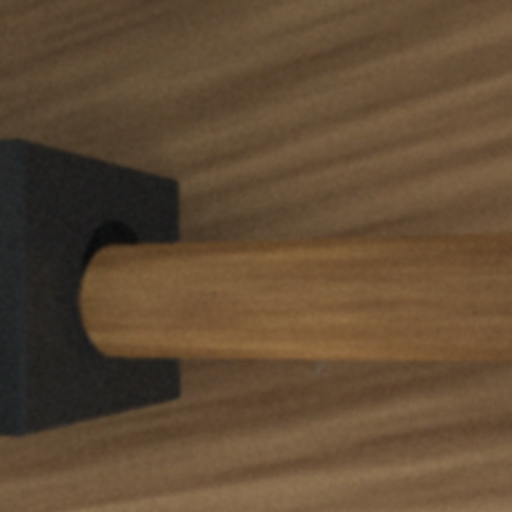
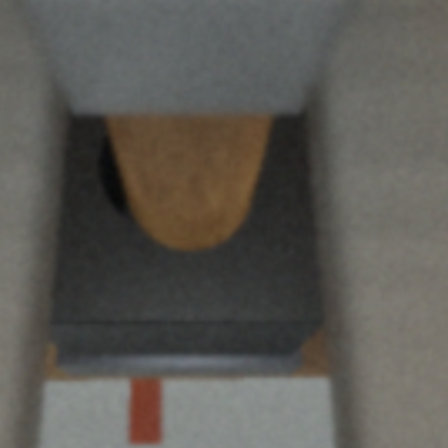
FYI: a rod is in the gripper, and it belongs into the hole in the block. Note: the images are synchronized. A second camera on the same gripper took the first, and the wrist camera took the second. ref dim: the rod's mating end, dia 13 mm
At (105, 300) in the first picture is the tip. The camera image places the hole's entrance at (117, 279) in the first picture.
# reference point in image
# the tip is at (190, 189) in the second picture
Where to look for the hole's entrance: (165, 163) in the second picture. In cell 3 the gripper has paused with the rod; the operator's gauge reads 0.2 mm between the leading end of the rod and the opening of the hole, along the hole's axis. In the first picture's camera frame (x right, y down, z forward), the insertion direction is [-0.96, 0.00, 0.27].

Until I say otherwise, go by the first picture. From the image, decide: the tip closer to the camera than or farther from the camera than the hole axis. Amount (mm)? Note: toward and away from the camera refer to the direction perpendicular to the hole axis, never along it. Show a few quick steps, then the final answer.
The first picture: tip at (105, 300), hole at (117, 279)
The second picture: tip at (190, 189), hole at (165, 163)
Let g be the gap along the axis, d the offset away from the first picture's camera, and s the offset downward in the first picture
s ≈ 2.6 mm
In the first picture it looks -1.4 mm out along the axis: 0.84 g + 0.55 d - 0.01 s = -1.4
In the second picture it looks -2.9 mm out along the axis: 0.21 g + 0.97 d - 0.07 s = -2.9
Solving: g = 0.2 mm, d = -2.9 mm
=> Closer, 2.9 mm

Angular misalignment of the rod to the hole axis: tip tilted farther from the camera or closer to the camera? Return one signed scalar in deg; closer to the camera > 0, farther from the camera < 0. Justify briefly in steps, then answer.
If it were straight, the rod would be seen about 56° from end-on
It's seen about 55° from end-on
Its tail end leans 56 - 55 = 1° closer to the camera, so its tip points farther from the camera
=> -1
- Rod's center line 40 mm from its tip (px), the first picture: (439, 297)
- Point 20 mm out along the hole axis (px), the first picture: (271, 277)
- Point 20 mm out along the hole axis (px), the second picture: (161, 116)
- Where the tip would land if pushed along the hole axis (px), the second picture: (190, 189)
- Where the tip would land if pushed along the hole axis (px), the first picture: (103, 300)

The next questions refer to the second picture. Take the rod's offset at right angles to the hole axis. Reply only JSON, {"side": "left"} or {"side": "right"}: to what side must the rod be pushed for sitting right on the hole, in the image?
{"side": "left"}

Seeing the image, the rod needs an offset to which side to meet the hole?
The left
